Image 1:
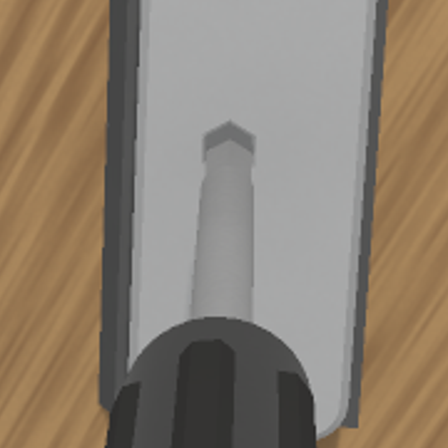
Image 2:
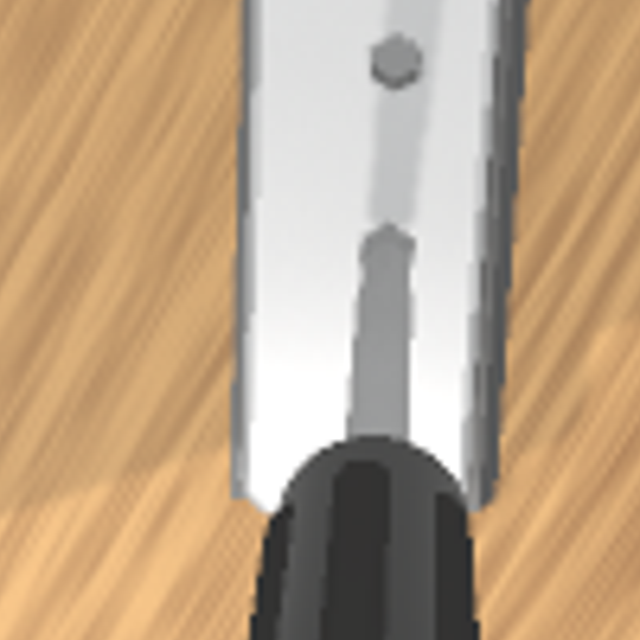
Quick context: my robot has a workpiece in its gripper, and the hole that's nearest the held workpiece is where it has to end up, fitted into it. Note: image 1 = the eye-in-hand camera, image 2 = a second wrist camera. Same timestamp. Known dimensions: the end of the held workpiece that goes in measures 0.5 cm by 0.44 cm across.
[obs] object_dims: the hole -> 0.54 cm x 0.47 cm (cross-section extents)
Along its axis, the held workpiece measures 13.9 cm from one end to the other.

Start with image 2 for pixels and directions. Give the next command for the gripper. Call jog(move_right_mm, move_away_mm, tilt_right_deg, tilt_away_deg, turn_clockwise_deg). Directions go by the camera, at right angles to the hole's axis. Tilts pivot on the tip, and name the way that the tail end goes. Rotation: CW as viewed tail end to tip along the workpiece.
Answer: jog(0.0, 0.0, 0, 0, 0)
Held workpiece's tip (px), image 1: (228, 163)
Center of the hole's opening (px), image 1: (228, 150)
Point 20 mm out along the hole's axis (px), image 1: (225, 207)
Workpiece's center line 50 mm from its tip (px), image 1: (220, 331)
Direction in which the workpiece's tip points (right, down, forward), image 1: [0.00, -0.36, 0.93]
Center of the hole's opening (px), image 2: (387, 252)
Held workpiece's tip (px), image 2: (385, 265)
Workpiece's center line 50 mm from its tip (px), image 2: (377, 446)
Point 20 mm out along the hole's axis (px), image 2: (384, 312)
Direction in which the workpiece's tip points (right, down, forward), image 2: [0.01, -0.37, 0.93]
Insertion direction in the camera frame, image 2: [0.00, -0.37, 0.93]
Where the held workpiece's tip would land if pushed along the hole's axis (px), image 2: (386, 252)
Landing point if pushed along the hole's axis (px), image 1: (229, 150)
